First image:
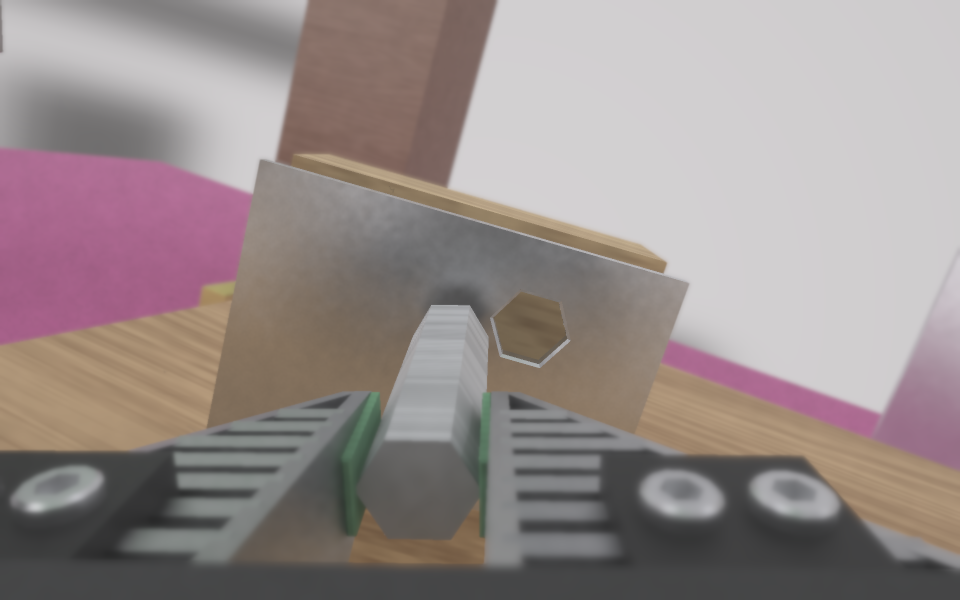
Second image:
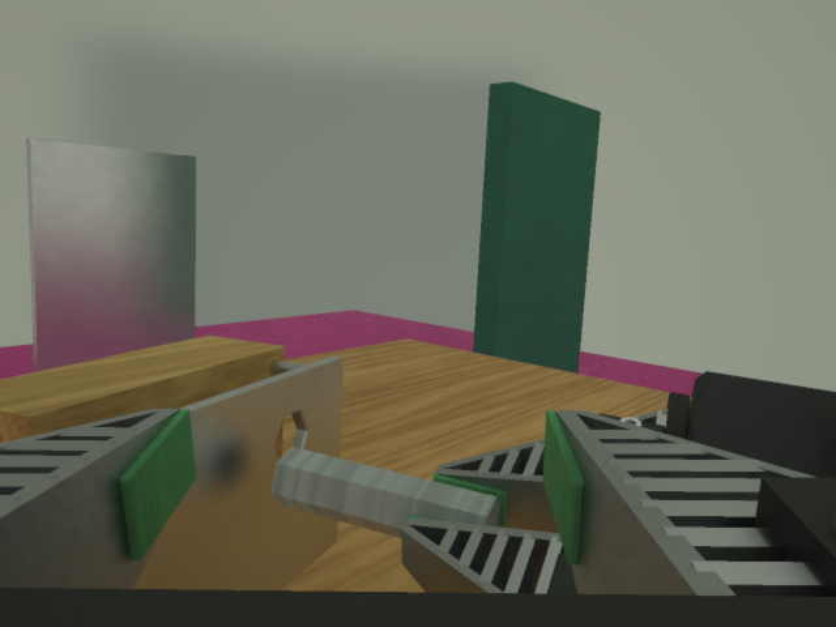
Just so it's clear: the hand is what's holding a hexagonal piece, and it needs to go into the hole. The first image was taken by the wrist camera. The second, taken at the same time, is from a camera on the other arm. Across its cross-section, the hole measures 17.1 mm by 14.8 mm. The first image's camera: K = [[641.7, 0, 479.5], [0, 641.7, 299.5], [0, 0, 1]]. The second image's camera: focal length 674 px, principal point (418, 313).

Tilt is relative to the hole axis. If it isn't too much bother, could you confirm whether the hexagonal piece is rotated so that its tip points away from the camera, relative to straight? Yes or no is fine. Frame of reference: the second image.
No
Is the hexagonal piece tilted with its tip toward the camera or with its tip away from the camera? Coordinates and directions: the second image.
It's tilted 3° with its tip toward the camera.
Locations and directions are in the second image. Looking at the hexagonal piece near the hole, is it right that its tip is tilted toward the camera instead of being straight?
Yes
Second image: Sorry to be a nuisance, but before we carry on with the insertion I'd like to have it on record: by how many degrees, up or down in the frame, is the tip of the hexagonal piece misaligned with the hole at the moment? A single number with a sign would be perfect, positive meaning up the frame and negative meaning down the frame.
+2°
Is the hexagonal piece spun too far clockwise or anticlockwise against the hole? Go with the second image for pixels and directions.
anticlockwise
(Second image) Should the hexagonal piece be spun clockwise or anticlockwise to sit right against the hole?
clockwise
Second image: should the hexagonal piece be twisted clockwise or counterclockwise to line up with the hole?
clockwise
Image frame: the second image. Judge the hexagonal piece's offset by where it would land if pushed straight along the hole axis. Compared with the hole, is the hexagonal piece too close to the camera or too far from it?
Too close
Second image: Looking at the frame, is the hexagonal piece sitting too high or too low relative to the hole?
Too low
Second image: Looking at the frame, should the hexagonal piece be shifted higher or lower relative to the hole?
Higher
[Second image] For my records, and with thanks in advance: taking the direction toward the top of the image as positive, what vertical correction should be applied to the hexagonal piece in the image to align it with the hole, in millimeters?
+10.1 mm
